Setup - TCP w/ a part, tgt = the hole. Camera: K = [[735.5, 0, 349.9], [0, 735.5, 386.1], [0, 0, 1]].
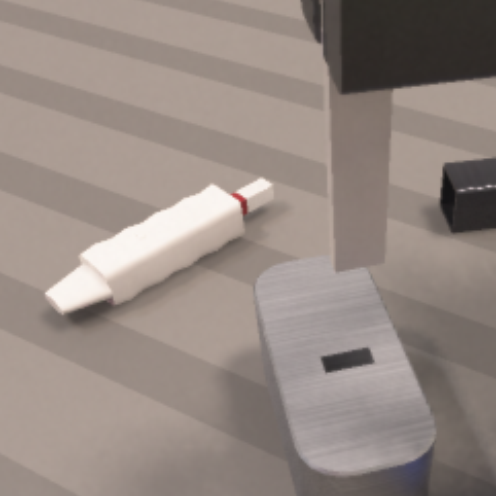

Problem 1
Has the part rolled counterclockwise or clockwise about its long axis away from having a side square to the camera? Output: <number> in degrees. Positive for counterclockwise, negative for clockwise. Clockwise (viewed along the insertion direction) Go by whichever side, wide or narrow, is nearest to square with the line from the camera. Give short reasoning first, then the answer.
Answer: Across its lower end, its midline runs from x=336, y=268 to x=378, y=260
Square to the camera, that would run from x=335, y=264 to x=379, y=264
So it's rolled about 15° counterclockwise
Answer: 15
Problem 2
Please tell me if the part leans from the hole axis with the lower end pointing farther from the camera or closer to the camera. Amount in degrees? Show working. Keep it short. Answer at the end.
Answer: If it were straight, the part would be seen about 50° from end-on
It's seen about 46° from end-on
Its top leans 50 - 46 = 4° closer to the camera, so its lower end points farther from the camera
Answer: 4° farther
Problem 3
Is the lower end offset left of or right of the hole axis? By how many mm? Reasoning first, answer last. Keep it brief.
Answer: Lower end at x=357, y=264, hole at x=347, y=359
Gap along the axis ≈ 24.8 mm
Pushed straight in, it lands at x=357, y=361
Its miss has a component of 9.9 px right
Scale that way ≈ 5.02 px/mm
Offset = 9.9 / 5.02 = 2.0 mm
Answer: 2.0 mm right
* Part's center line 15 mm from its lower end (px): x=357, y=194
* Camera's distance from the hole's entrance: 14.7 cm
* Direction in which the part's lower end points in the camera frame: [0.01, 0.59, 0.81]
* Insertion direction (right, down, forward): [0.01, 0.65, 0.76]
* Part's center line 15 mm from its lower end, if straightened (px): x=357, y=190
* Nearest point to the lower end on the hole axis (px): x=346, y=262
